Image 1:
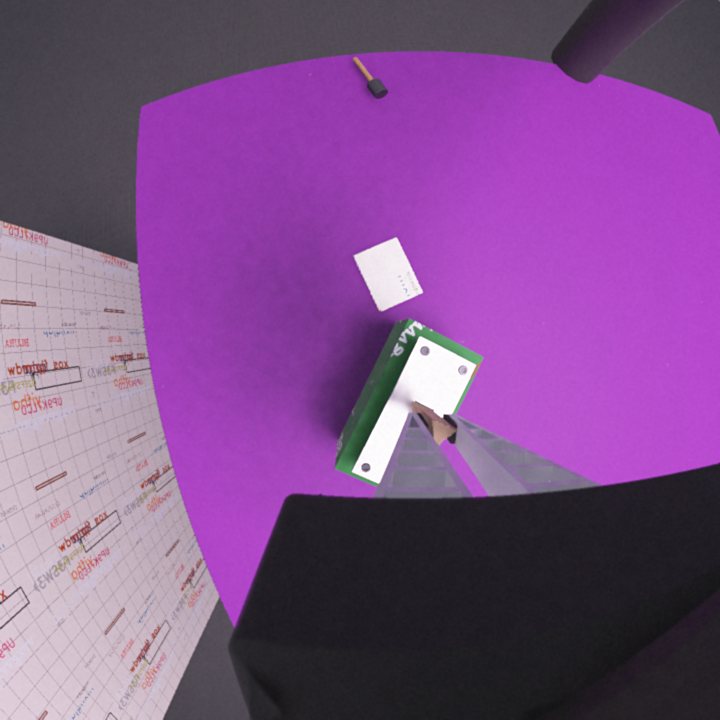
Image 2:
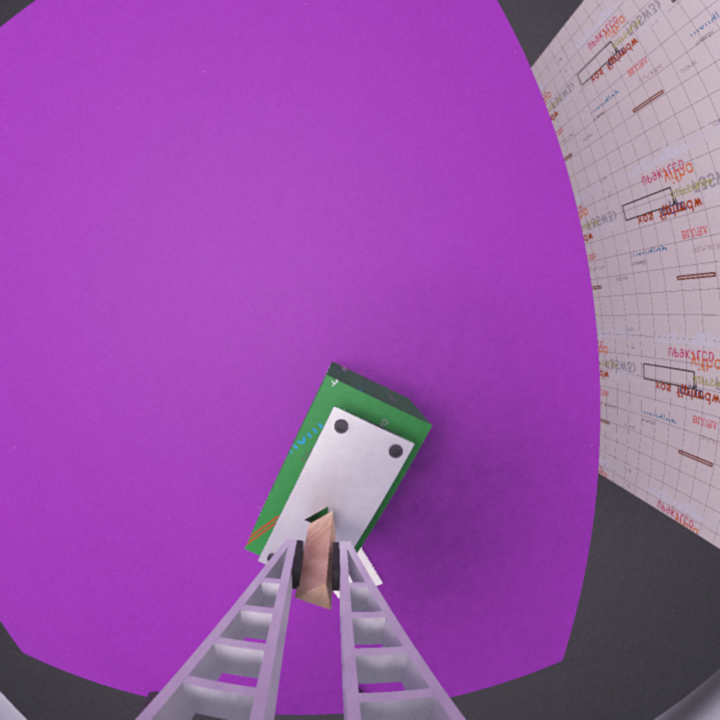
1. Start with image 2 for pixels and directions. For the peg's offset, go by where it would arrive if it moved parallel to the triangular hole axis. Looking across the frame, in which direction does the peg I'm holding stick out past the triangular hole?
To the right.
